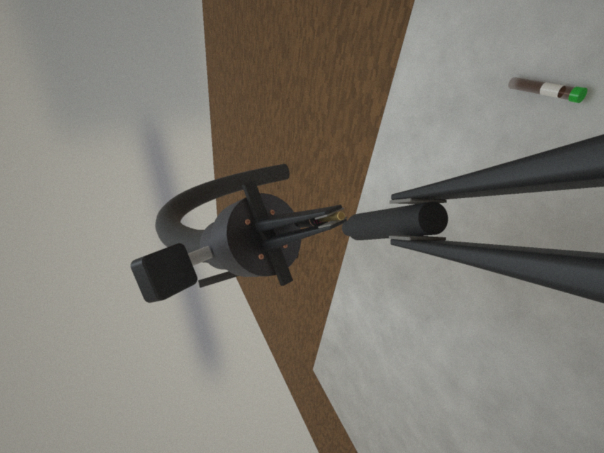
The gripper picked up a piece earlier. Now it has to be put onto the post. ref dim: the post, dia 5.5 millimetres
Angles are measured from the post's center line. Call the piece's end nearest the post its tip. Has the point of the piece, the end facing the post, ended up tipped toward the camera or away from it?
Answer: Away from it
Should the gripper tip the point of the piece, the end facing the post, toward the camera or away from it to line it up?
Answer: Toward the camera
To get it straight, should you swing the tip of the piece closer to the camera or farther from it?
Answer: closer
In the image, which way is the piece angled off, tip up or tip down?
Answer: Tip down
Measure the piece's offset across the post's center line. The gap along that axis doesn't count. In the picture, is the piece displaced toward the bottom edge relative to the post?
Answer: Yes
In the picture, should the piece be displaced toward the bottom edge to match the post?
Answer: No
